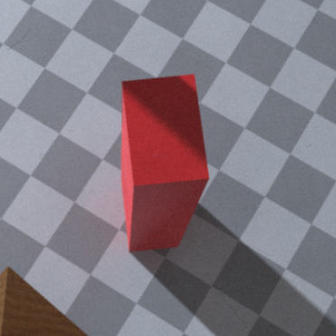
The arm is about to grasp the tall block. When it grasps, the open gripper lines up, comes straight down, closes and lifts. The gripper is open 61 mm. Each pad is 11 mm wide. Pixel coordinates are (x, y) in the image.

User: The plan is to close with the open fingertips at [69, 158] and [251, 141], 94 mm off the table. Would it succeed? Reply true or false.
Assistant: true
